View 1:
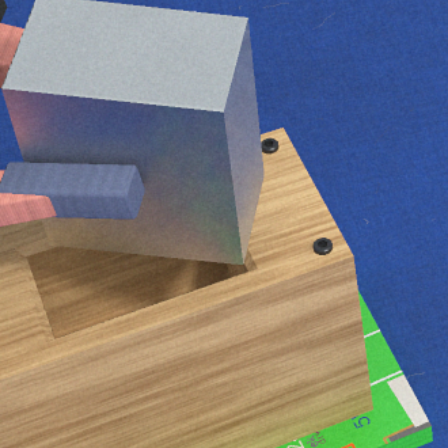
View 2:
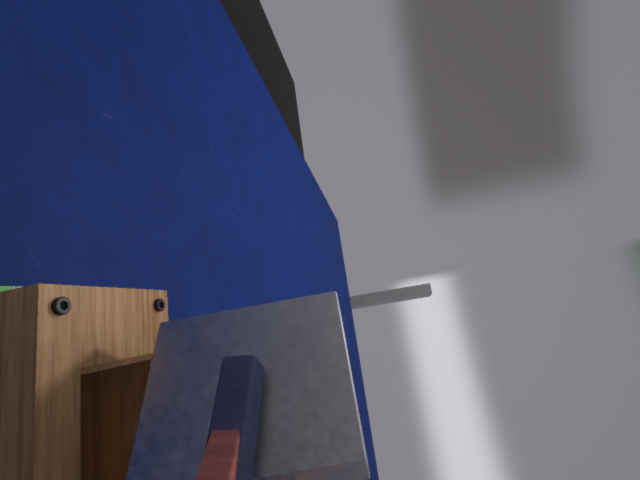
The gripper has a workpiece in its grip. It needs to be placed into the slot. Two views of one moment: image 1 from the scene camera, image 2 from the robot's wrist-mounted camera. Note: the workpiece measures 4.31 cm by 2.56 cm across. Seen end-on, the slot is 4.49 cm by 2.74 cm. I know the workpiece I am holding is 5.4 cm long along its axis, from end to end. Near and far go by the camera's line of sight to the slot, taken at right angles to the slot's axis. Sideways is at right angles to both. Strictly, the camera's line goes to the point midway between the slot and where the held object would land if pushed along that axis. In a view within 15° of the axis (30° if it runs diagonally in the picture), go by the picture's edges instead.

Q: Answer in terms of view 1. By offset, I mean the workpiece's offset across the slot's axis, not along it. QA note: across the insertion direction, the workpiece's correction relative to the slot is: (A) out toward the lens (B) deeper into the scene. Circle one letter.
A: A
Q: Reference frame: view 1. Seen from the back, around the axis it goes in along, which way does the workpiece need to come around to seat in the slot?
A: Counterclockwise
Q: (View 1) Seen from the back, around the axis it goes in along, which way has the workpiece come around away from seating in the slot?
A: Clockwise
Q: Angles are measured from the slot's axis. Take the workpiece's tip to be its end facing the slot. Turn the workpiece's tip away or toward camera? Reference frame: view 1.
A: toward
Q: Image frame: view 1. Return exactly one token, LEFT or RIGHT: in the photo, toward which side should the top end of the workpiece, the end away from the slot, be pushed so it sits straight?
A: LEFT
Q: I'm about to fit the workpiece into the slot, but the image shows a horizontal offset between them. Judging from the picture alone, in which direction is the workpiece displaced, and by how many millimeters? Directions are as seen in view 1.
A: Right, 8 mm.
